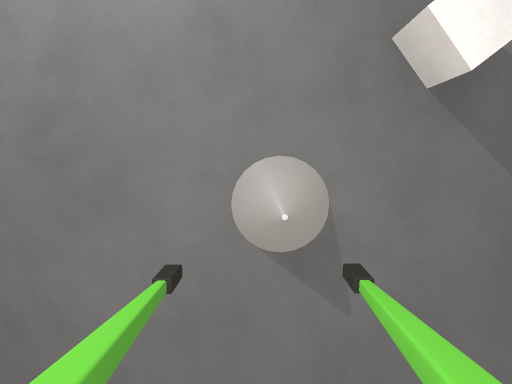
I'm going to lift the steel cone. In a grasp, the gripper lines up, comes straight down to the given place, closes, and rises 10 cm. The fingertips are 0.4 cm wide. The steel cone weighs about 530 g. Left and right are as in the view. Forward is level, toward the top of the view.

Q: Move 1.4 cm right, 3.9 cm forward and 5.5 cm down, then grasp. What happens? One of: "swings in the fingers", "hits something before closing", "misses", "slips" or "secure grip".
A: misses

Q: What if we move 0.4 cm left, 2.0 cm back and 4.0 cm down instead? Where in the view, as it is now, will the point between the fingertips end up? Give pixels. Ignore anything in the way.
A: (256, 275)

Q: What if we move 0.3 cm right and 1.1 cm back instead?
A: (268, 292)
